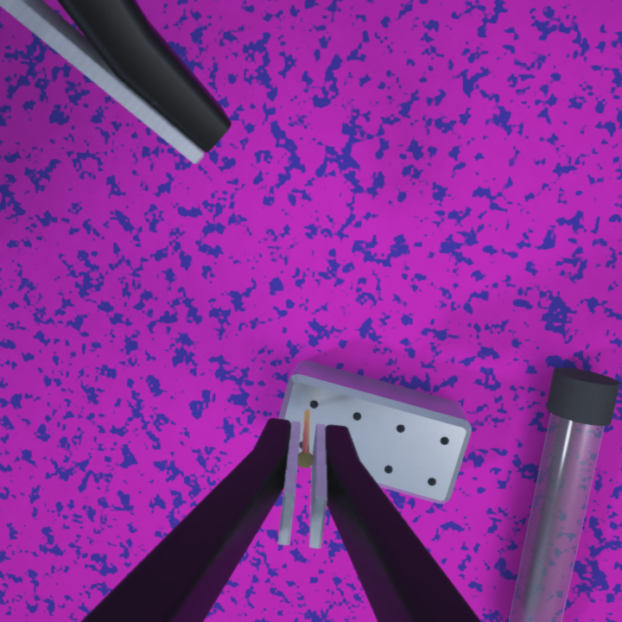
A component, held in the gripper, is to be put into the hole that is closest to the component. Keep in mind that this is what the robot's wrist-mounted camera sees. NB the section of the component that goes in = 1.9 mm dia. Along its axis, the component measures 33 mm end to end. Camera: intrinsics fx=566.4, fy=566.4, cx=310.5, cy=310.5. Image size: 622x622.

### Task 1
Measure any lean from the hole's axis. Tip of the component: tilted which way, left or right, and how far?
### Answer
6° to the left
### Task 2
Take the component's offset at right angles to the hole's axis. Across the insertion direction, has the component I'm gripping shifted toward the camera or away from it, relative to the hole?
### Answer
It has shifted away from the camera.
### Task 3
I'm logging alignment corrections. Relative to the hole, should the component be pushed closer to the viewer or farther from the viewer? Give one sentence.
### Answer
It should be pushed closer to the viewer.
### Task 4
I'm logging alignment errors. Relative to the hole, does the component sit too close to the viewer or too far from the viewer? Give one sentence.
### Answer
It sits too far from the viewer.
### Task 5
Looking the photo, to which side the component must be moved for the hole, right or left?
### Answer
Right
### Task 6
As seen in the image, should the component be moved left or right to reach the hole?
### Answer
Right
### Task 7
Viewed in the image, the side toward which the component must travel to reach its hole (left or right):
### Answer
Right
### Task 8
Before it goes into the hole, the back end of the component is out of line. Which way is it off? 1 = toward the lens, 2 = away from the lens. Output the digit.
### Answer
2
